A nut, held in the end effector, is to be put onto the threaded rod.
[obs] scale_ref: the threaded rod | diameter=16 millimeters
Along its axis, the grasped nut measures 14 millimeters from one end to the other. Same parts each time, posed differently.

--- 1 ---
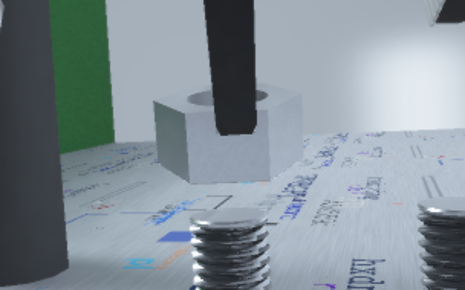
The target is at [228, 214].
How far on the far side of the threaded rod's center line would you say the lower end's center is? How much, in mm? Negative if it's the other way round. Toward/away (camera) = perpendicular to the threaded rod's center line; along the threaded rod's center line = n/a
+4

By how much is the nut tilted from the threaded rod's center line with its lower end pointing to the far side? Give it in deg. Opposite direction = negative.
+11.6

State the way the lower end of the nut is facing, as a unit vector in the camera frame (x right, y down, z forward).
[0.06, 0.97, 0.22]

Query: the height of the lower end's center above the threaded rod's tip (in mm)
10

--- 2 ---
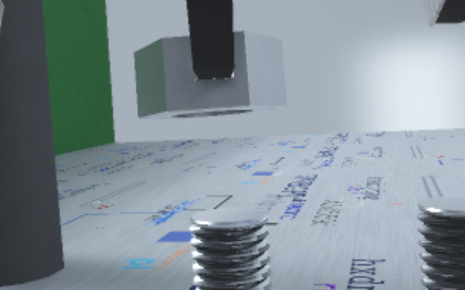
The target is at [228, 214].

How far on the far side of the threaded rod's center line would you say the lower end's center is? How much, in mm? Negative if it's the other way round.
0

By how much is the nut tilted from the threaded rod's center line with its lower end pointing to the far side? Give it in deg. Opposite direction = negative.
-5.3

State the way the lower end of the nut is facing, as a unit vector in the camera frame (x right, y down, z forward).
[0.07, 0.99, -0.08]

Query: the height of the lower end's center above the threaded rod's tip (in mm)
20

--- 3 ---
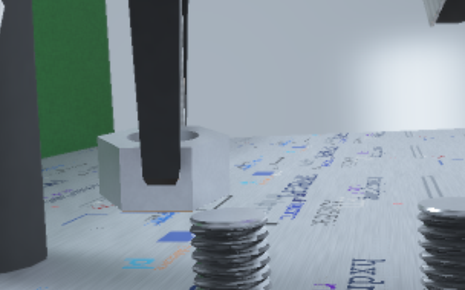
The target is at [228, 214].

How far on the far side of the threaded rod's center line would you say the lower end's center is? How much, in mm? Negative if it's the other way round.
+17

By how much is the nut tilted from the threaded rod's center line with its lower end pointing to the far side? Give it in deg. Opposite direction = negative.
+6.6

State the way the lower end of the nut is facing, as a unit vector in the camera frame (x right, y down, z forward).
[0.02, 0.99, 0.13]

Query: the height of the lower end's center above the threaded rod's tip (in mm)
2

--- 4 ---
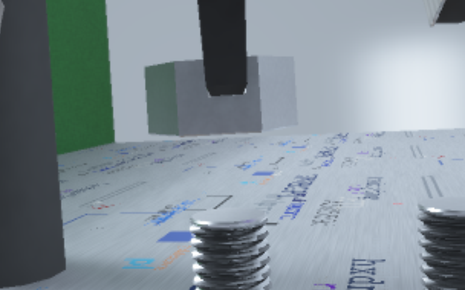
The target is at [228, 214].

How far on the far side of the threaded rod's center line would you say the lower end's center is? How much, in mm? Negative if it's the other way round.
0

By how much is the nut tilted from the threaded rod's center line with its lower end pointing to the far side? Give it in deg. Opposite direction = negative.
0.0

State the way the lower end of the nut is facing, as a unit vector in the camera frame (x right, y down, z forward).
[0.06, 1.00, 0.02]

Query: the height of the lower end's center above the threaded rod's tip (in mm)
17

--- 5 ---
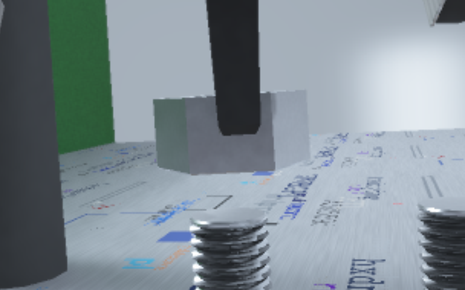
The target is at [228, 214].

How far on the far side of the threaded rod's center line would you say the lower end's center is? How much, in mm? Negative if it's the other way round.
-3

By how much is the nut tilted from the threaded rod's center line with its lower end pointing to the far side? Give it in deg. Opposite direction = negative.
+0.2

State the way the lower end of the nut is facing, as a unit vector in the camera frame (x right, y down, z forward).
[0.06, 1.00, 0.02]

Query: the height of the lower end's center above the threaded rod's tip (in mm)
10

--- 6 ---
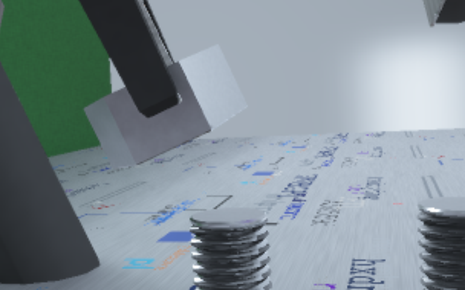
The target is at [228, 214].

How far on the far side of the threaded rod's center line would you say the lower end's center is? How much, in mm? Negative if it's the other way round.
0

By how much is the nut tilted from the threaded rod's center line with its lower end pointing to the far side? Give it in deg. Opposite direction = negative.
+2.2

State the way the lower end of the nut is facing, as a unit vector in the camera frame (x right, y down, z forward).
[0.43, 0.90, 0.05]

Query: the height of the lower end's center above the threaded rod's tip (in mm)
16

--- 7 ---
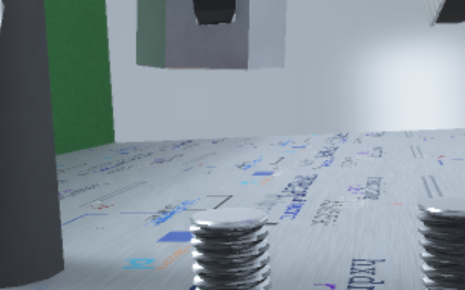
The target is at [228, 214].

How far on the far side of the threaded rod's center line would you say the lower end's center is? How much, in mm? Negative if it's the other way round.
+1

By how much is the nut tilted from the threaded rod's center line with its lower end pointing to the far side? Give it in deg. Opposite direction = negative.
+4.8

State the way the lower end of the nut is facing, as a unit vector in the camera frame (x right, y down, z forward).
[-0.02, 0.99, 0.10]

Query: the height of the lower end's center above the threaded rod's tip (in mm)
30
